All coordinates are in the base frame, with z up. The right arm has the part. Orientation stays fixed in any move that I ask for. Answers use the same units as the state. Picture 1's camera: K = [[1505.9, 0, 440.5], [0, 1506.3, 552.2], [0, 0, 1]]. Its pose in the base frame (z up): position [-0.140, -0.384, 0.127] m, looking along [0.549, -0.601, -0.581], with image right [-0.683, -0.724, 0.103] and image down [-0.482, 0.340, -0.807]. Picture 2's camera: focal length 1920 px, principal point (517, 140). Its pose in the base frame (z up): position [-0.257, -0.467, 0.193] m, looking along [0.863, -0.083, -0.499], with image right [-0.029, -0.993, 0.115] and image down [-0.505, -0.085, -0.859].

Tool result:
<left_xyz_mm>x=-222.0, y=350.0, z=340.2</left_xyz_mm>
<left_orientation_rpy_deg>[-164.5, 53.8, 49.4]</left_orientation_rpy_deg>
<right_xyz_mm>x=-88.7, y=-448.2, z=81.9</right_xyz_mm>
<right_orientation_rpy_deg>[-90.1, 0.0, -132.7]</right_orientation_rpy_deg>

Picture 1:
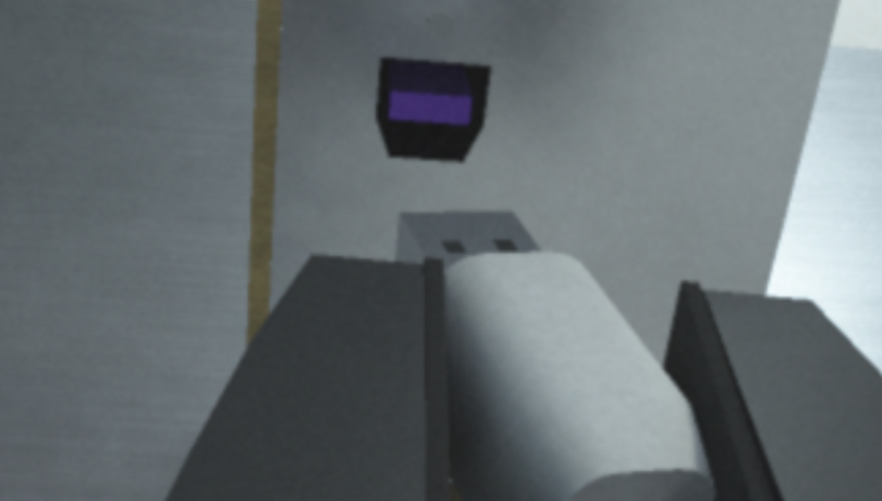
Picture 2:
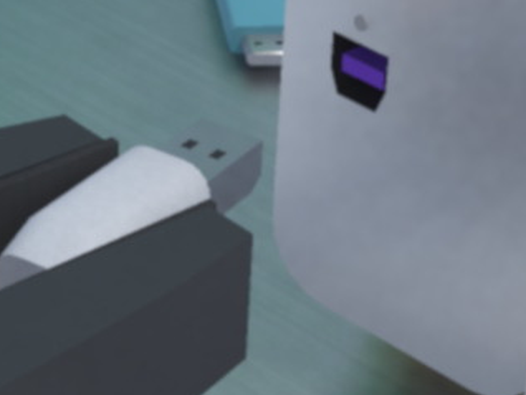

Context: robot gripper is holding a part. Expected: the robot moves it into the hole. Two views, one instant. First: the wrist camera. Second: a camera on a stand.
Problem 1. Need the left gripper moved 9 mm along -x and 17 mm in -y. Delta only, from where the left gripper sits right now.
x=-9.0, y=-17.0, z=0.0
